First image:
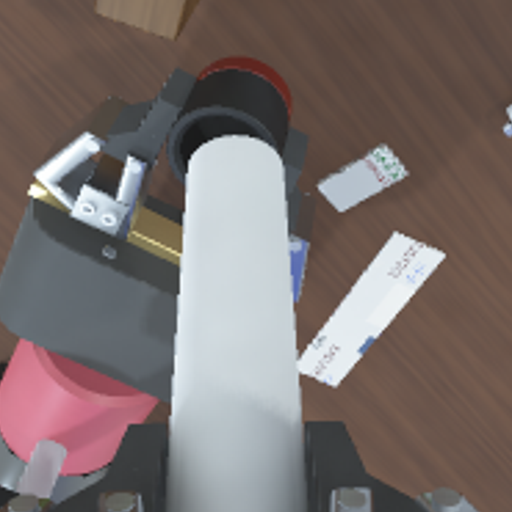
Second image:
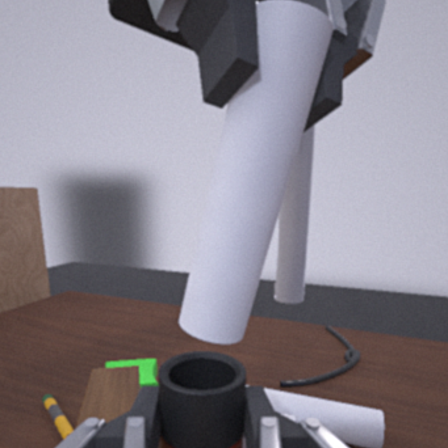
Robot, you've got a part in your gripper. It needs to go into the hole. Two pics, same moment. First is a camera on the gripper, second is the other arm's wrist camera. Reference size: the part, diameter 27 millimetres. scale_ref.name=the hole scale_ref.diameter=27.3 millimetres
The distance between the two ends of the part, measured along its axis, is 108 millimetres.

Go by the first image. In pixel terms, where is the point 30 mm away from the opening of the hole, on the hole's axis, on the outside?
(201, 216)
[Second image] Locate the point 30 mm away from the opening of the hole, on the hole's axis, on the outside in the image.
(202, 297)
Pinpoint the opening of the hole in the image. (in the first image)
(222, 157)
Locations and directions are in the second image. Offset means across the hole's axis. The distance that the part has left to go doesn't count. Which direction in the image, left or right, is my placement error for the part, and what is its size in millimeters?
Right, 3.6 mm
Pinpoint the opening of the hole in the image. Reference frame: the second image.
(202, 369)
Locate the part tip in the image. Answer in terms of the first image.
(235, 172)
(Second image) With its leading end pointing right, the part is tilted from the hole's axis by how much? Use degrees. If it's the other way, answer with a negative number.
-13
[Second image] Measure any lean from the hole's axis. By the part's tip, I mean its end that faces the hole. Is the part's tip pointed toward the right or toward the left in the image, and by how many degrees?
Toward the left, 13°
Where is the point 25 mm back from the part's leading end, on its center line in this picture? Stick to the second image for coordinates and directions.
(226, 270)
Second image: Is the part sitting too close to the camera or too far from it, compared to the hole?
Too far
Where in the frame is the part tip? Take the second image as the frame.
(211, 327)
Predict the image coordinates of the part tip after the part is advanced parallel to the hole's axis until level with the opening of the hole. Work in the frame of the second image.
(211, 360)
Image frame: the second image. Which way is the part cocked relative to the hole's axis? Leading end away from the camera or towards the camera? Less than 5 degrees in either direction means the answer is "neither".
neither
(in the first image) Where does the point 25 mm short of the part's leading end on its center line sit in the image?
(235, 237)
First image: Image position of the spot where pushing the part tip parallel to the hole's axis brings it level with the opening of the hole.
(244, 144)
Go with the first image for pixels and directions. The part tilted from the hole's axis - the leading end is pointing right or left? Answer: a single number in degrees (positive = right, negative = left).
-12
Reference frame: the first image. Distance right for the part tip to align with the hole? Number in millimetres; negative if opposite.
-5.1
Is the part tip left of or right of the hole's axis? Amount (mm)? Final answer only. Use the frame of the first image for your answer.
5.1 mm right
